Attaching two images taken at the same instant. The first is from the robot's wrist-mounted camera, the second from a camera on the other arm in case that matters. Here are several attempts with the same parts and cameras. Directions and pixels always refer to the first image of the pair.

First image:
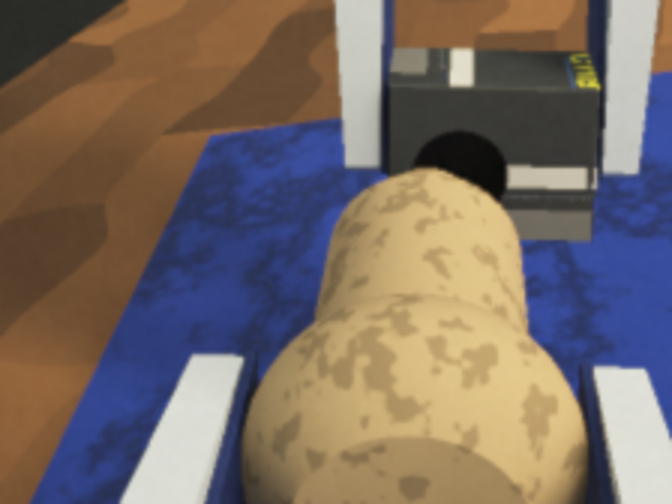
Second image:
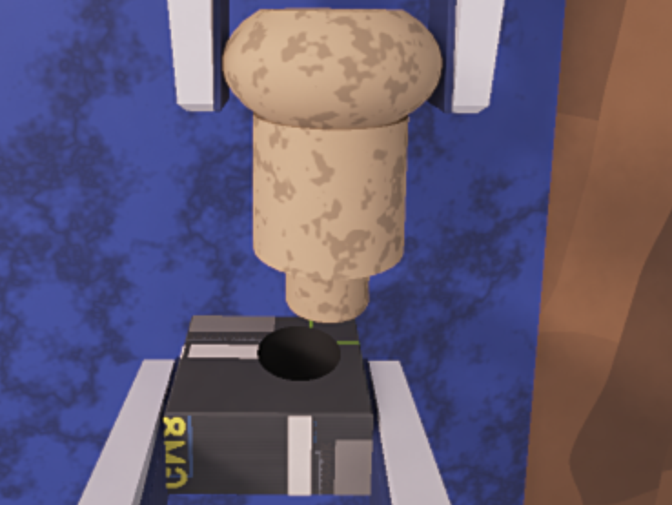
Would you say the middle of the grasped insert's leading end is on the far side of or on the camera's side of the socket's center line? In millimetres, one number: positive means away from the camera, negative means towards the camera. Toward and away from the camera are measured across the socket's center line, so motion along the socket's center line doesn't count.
0.1

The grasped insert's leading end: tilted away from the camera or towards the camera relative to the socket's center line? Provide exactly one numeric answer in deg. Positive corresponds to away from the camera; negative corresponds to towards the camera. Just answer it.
-3

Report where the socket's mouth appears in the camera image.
(460, 175)

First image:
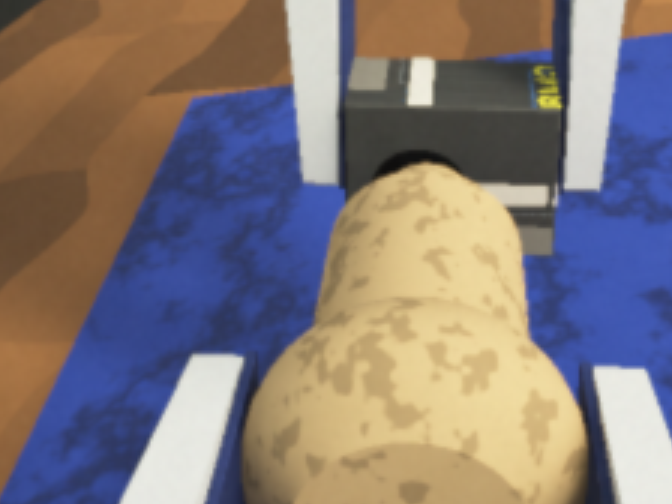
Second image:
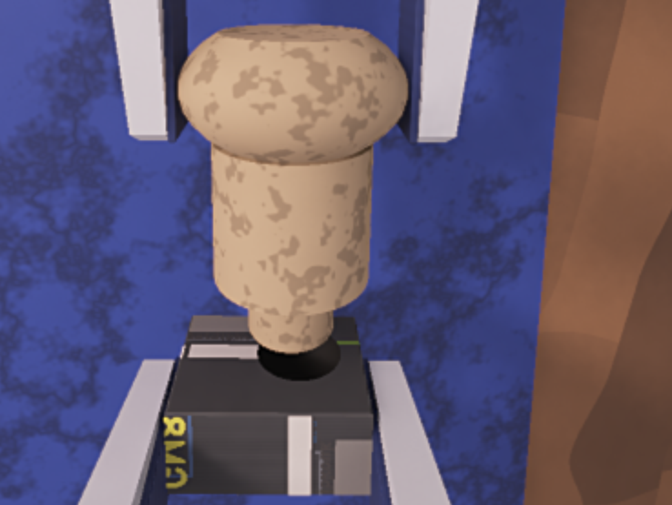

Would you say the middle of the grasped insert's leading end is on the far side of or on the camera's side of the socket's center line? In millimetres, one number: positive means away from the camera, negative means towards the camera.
-3.1

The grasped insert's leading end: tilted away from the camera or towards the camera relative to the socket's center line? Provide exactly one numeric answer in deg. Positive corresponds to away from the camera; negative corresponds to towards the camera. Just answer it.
0

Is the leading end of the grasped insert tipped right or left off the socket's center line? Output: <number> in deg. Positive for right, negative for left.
0

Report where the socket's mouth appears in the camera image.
(418, 192)

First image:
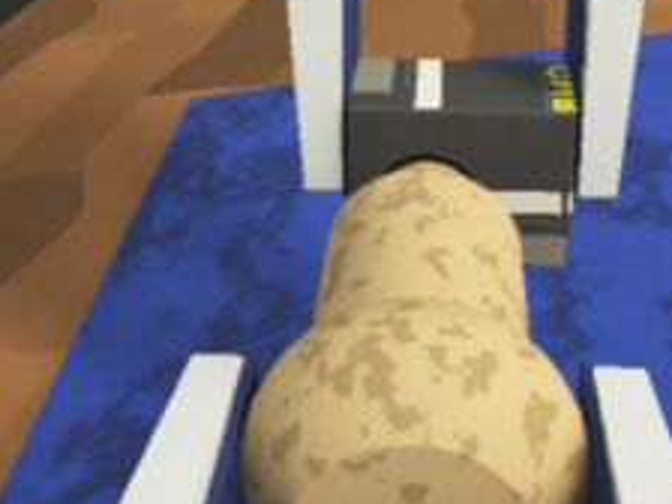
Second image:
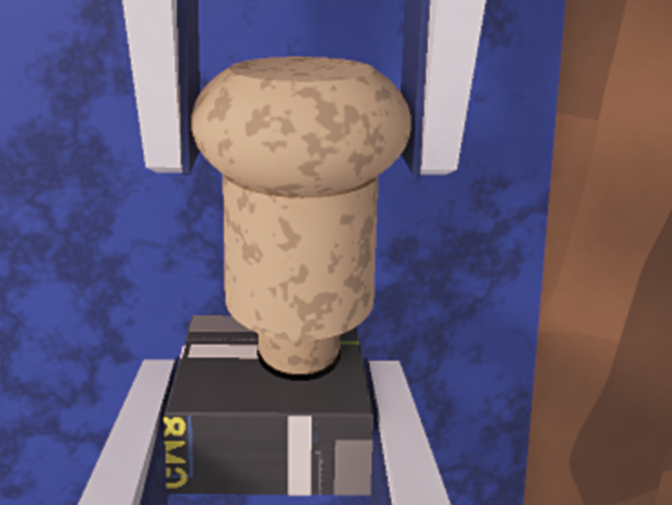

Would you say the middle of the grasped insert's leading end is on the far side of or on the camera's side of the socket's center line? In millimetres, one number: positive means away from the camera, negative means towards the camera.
0.0

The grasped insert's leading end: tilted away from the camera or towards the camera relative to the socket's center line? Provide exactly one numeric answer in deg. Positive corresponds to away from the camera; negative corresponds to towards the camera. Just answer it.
0

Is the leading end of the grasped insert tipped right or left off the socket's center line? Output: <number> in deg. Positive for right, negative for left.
0

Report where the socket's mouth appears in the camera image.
(426, 199)

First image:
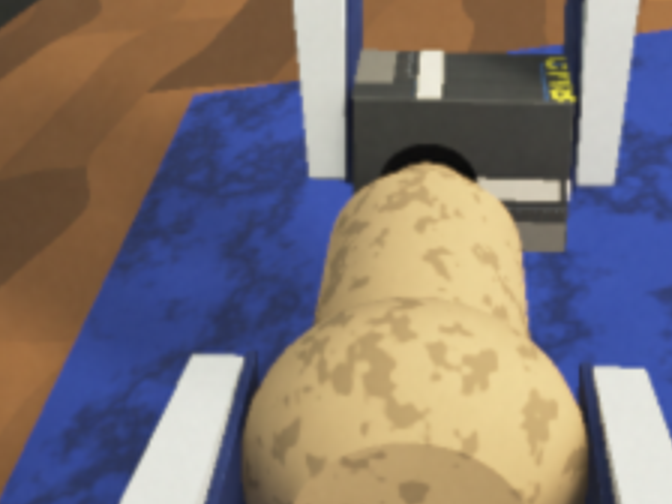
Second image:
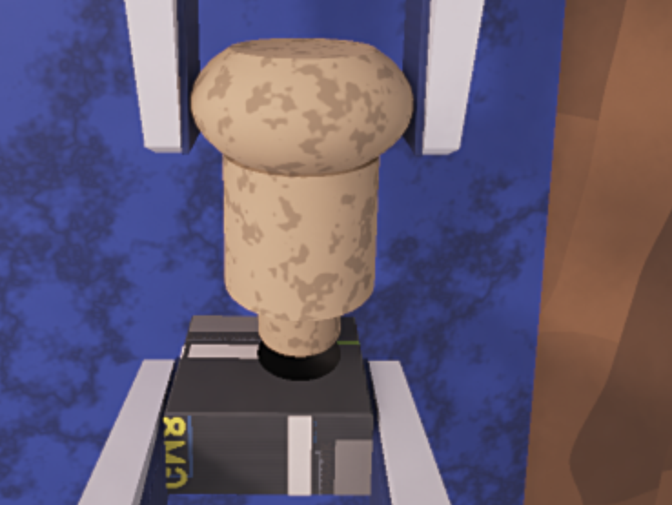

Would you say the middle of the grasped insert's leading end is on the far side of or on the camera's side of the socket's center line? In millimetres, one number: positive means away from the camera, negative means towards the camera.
0.0

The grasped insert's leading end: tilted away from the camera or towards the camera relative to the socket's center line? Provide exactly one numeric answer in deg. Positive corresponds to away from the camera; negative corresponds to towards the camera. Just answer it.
0

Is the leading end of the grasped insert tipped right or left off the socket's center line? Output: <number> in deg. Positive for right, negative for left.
0

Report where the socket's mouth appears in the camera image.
(428, 187)

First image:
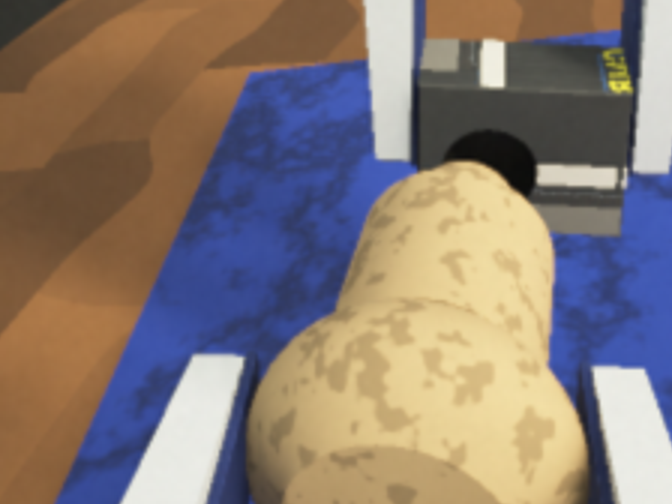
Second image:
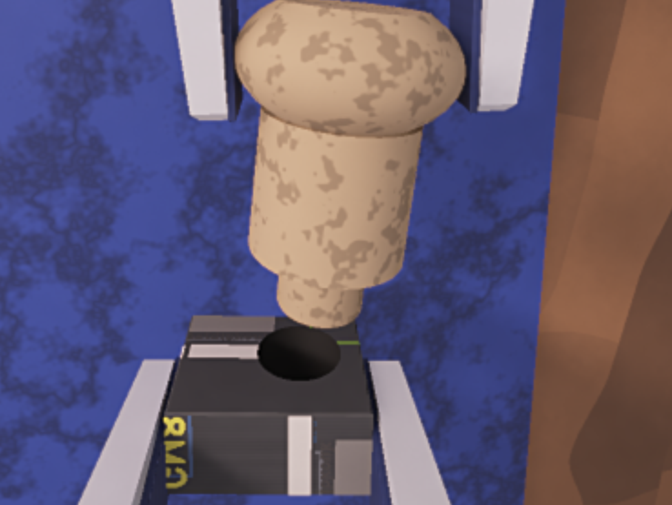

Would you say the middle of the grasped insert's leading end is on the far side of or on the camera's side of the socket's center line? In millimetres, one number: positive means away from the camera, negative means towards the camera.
-2.6

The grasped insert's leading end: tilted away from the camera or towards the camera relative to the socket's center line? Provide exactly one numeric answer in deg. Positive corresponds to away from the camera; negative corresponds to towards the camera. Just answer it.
0

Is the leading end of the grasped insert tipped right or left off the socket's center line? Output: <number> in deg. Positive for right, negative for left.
5

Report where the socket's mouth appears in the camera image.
(489, 171)

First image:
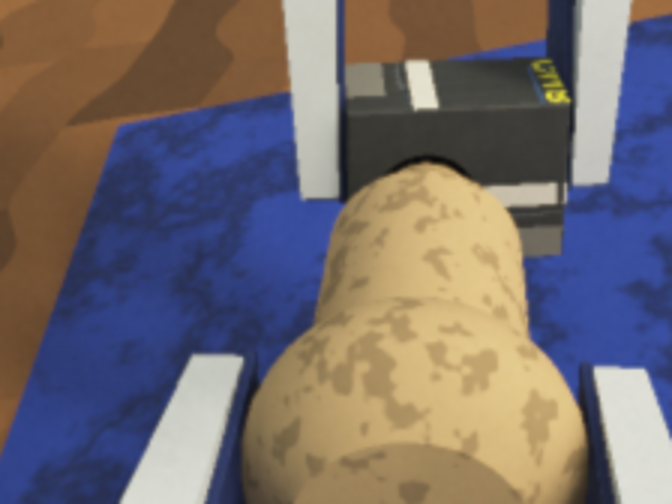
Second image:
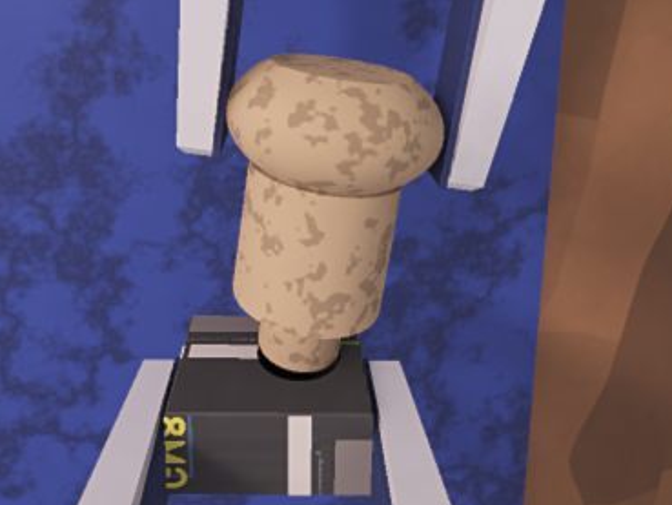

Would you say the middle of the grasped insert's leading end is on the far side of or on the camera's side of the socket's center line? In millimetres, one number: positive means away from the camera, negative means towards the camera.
0.0

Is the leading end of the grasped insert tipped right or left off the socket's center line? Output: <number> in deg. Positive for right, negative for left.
8

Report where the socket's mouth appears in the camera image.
(425, 200)
